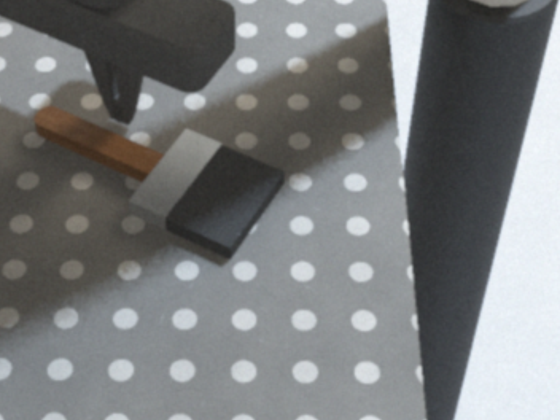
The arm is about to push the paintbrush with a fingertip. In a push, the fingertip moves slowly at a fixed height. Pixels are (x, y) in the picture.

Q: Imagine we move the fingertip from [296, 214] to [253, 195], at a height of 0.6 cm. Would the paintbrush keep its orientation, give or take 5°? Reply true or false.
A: true
